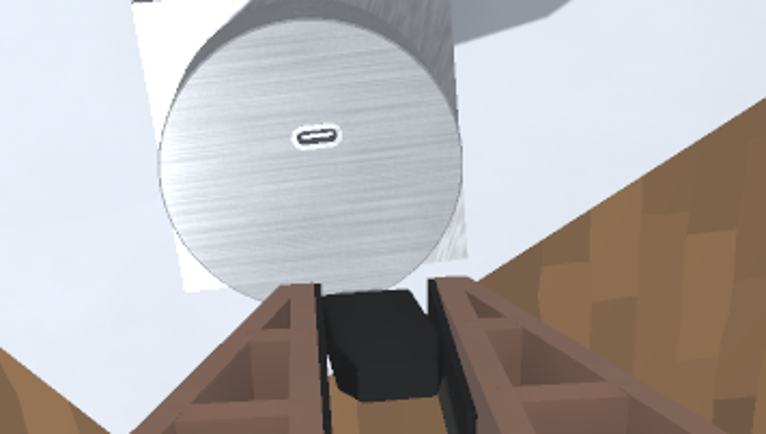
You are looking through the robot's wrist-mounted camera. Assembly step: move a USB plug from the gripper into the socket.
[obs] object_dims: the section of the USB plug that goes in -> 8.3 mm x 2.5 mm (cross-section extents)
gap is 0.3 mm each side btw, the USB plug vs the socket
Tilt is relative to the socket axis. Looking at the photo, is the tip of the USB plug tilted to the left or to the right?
To the left.
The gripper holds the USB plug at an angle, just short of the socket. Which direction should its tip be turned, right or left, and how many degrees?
Right, 5.0 degrees
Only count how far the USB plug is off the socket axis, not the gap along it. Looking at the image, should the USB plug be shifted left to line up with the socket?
Yes
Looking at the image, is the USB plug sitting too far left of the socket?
No
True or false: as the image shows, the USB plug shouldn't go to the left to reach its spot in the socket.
False
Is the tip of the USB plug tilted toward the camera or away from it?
away
